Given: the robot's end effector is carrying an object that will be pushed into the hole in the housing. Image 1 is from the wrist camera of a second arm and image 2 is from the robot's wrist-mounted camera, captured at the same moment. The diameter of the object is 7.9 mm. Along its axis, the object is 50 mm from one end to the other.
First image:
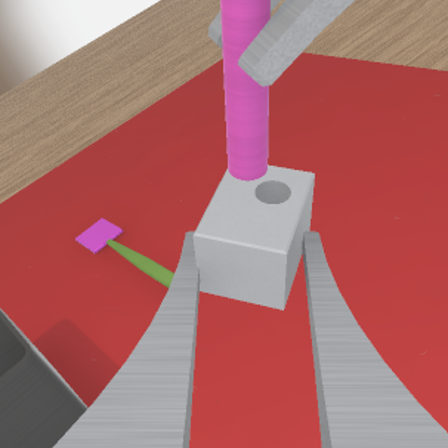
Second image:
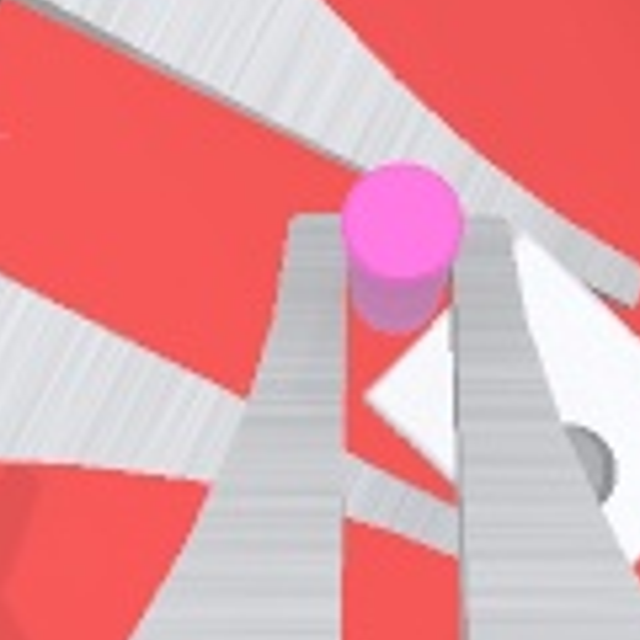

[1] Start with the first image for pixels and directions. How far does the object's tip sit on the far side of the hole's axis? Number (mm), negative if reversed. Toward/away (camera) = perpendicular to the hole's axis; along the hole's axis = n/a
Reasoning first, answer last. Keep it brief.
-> Tip at (247, 169), hole at (272, 192)
Gap along the axis ≈ 25.5 mm
Pushed straight in, it lands at (249, 257)
Its miss has a component of 65.1 px nearer to the camera
Scale that way ≈ 2.83 px/mm
Offset = 65.1 / 2.83 = 23.0 mm
So: -23.0
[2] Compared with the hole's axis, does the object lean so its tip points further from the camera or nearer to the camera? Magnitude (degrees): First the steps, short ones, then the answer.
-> If it were straight, the object would be seen about 52° from end-on
It's seen about 52° from end-on
Its tail end leans 52 - 52 = 0°
So: 0°
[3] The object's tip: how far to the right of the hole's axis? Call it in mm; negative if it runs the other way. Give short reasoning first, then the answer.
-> Tip at (247, 169), hole at (272, 192)
Gap along the axis ≈ 25.5 mm
Pushed straight in, it lands at (249, 257)
Its miss has a component of 23.1 px to the left
Scale that way ≈ 4.1 px/mm
Offset = 23.1 / 4.1 = 5.6 mm
So: -5.6
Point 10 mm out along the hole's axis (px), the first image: (273, 160)
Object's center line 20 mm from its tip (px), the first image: (246, 77)
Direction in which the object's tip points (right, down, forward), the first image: [0.02, 0.69, 0.73]
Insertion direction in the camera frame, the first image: [0.02, 0.69, 0.73]
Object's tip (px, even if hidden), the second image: (396, 289)
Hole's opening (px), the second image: (569, 471)
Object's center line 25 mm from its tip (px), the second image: (398, 261)
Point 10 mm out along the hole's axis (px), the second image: (579, 471)
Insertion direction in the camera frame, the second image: [0.00, 0.07, 1.00]
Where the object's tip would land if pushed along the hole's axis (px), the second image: (393, 311)
